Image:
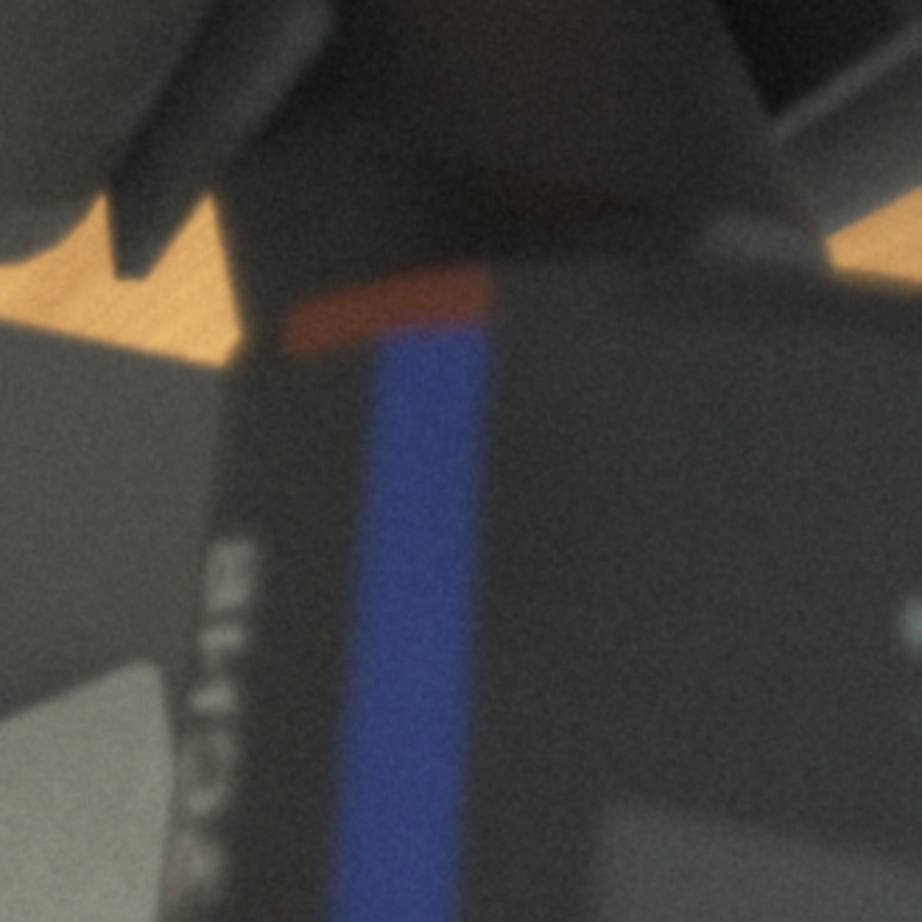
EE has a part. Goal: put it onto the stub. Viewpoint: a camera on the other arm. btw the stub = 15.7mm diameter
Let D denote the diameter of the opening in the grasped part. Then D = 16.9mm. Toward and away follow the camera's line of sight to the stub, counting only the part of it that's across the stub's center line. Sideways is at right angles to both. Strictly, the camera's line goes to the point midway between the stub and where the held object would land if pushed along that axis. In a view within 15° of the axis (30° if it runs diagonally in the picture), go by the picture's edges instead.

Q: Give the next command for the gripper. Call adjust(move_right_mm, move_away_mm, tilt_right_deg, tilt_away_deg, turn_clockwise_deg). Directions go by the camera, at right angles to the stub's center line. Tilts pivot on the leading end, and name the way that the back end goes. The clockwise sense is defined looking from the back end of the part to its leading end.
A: adjust(-1.9, 1.9, 17, 0, 0)

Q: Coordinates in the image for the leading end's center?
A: (617, 402)

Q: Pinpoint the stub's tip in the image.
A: (519, 349)

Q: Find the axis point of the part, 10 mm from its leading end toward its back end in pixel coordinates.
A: (607, 771)

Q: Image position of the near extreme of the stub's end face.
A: (477, 243)

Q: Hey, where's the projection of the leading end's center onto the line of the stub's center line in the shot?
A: (548, 439)

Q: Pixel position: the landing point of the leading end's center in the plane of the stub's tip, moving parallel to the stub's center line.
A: (584, 307)
